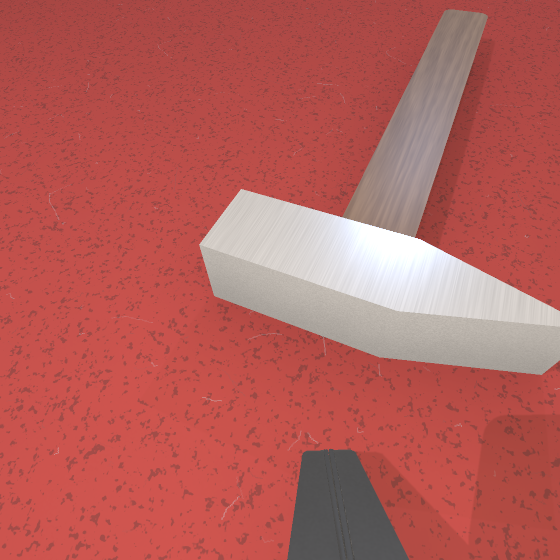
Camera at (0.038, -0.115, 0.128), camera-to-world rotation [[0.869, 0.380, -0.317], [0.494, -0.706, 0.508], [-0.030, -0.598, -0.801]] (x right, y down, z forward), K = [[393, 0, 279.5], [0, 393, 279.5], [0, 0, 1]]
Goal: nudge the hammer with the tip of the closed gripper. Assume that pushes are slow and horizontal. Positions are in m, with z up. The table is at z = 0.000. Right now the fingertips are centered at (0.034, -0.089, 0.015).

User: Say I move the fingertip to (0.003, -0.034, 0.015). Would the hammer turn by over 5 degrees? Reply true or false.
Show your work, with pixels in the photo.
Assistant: The push goes from (328, 455) to (315, 271).
In the photo, it goes mostly up.
The center of mass is at (357, 256).
The push's line passes left of the center of mass.
Pushing up, left of the center of mass, turns it clockwise.
Answer: true
